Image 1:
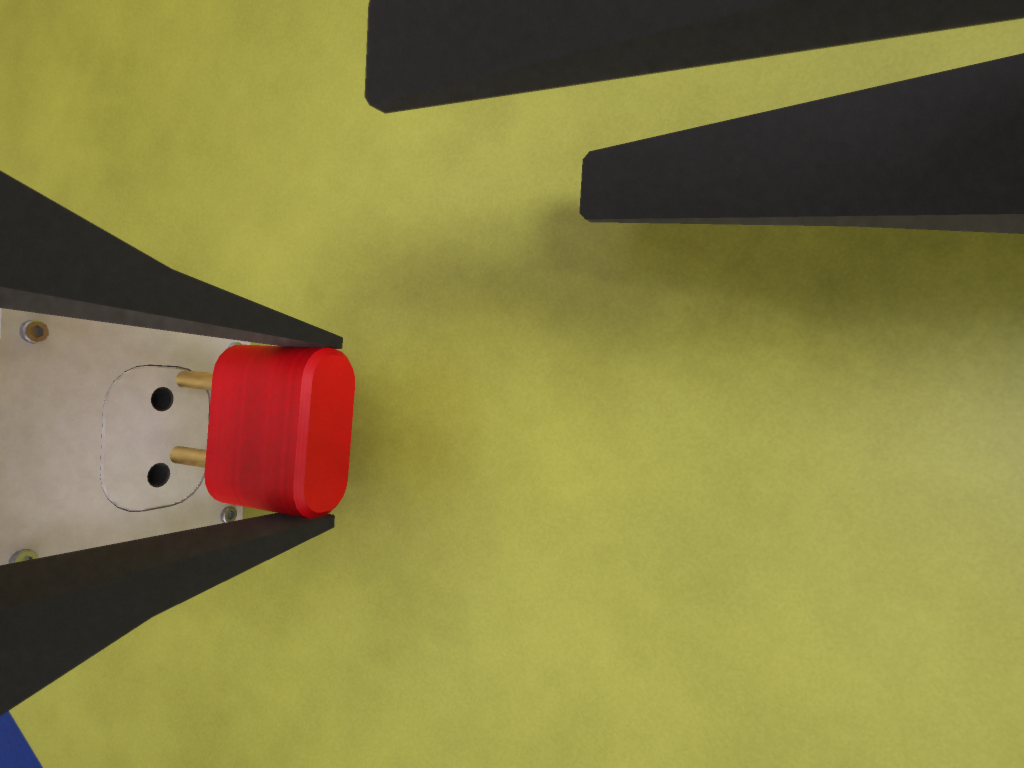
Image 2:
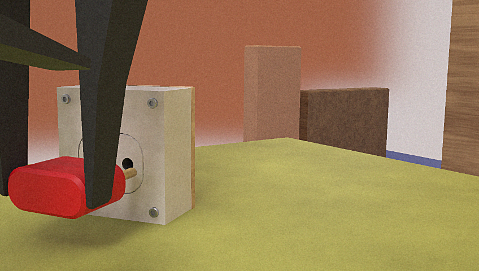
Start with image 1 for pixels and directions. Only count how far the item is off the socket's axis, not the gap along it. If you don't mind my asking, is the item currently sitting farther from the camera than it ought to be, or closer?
farther
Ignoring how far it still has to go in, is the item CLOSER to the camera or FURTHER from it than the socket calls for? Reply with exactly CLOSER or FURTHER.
FURTHER
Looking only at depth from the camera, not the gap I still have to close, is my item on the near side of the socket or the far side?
It's on the far side.
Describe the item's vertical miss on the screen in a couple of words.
Too far up
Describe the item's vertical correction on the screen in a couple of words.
Move it down
